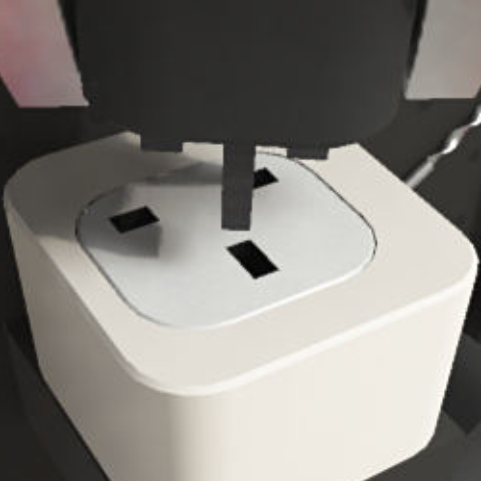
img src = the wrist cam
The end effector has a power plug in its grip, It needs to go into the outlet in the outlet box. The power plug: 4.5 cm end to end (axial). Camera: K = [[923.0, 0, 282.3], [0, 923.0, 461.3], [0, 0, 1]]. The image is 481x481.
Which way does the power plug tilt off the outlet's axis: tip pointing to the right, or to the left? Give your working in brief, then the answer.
Tip at (235, 185)
20 mm back along its center line: (242, 51)
If it were straight, that would be at (236, 52)
The difference has a component of 5.6 px to the right
At about 7.7 px/mm, that's 5.6 / 7.7 = 0.7 mm
Its rear end leans asin(0.7 / 20) = 2° that way, so its tip points to the left
So: Left

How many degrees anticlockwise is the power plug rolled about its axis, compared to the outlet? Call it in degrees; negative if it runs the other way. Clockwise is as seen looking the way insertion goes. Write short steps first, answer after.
Across its tip, its midline runs from (137, 180) to (330, 190)
Matched to the outlet, that would run from (148, 210) to (314, 163)
So it's rolled about 31° clockwise
So: -31

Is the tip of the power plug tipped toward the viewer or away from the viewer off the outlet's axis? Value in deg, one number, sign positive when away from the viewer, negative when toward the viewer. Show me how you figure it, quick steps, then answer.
Tip at (235, 185)
20 mm back along its center line: (242, 51)
If it were straight, that would be at (236, 52)
The difference has a component of 1.7 px away from the viewer
At about 3.82 px/mm, that's 1.7 / 3.82 = 0.4 mm
Its rear end leans asin(0.4 / 20) = 1° that way, so its tip points toward the viewer
So: -1

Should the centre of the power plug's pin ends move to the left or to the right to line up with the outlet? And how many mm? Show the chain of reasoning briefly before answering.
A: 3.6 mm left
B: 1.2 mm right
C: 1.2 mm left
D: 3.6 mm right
Tip at (235, 185), outlet at (226, 231)
Gap along the axis ≈ 8.2 mm
Pushed straight in, it lands at (234, 231)
Its miss has a component of 7.9 px to the right
Scale that way ≈ 6.53 px/mm
Offset = 7.9 / 6.53 = 1.2 mm
So: C

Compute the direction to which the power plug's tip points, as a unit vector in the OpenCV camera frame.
[-0.08, 0.65, 0.76]

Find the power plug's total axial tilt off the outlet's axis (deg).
2
